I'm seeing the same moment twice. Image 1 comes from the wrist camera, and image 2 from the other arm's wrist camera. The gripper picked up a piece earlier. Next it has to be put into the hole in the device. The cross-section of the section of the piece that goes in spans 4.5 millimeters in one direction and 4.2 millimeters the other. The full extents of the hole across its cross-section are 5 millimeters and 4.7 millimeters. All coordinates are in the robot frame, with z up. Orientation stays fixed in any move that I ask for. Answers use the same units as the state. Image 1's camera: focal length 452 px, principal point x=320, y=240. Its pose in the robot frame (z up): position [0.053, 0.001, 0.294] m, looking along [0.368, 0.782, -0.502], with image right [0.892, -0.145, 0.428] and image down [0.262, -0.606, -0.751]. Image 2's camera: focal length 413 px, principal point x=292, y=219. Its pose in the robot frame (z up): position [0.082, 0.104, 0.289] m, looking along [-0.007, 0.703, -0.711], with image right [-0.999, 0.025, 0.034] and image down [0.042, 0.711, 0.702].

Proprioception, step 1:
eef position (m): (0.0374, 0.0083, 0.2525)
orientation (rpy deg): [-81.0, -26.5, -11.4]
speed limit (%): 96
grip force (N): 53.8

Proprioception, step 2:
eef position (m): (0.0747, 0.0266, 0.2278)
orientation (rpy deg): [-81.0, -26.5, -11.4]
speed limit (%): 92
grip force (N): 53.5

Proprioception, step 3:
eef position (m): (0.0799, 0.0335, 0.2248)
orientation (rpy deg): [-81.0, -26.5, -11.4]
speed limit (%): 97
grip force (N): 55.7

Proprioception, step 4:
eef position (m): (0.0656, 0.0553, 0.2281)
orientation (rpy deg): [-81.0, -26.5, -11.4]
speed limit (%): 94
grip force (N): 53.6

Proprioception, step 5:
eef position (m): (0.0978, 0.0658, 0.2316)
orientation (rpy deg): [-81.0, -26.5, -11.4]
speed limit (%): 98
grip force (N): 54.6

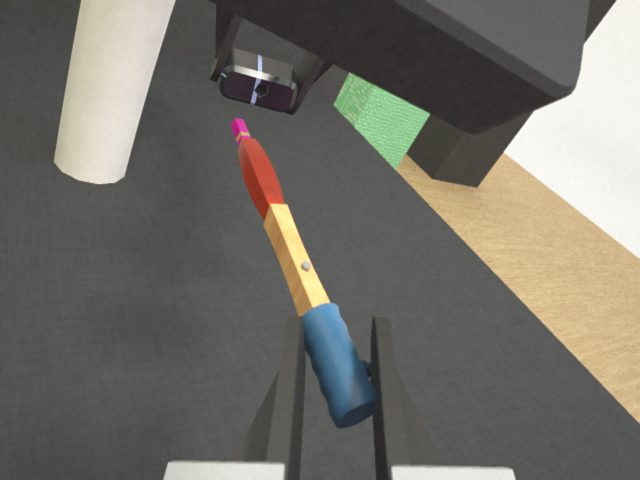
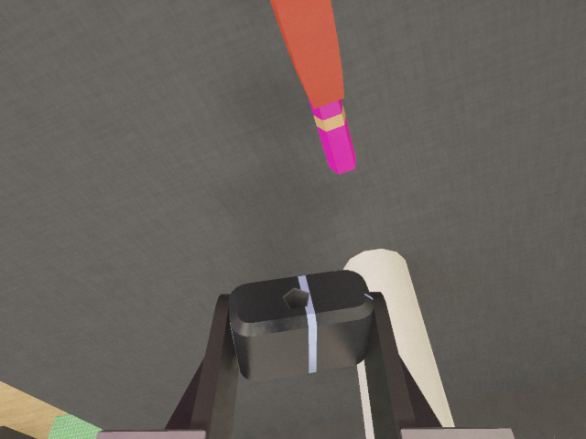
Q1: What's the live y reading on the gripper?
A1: 0.0658

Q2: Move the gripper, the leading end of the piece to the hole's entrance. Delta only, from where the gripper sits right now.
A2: (0.0082, 0.0297, 0.0041)

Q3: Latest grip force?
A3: 54.6 N

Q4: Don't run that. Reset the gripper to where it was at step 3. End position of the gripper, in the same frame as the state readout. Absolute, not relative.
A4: (0.0799, 0.0335, 0.2248)
